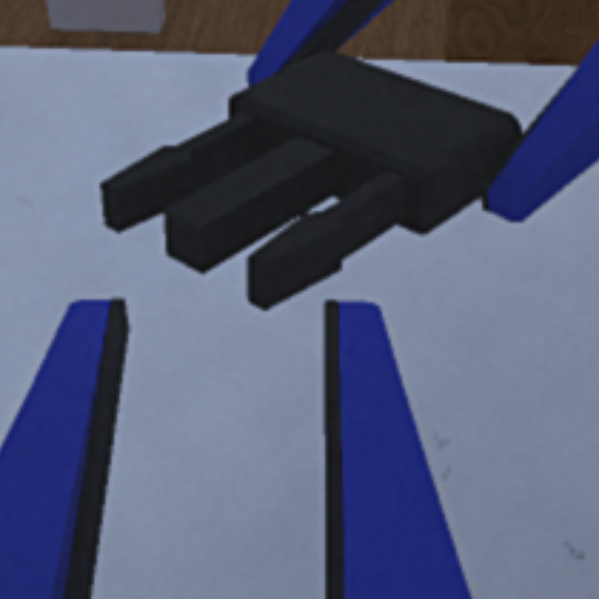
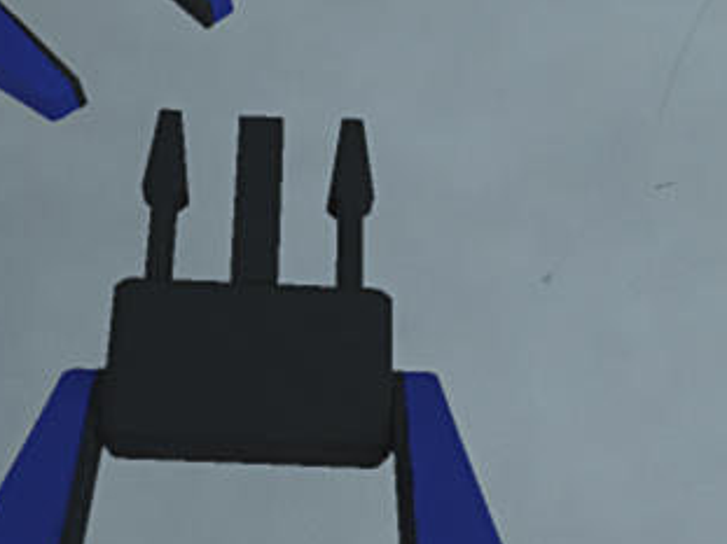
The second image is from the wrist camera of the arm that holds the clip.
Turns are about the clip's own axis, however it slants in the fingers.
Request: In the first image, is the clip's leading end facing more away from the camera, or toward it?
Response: Toward
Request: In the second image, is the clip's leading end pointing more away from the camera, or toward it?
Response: Away
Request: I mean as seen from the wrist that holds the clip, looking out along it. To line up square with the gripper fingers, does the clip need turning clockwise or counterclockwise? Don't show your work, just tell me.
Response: Counterclockwise
